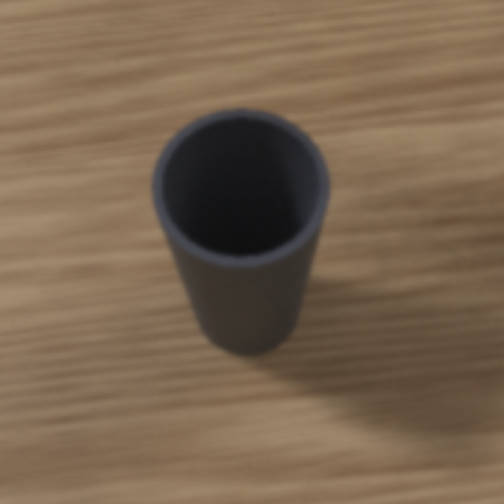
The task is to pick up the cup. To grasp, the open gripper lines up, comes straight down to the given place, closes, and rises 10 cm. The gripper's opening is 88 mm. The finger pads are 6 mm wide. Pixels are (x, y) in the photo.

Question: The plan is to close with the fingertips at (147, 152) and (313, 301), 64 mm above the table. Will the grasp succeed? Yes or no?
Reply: Yes
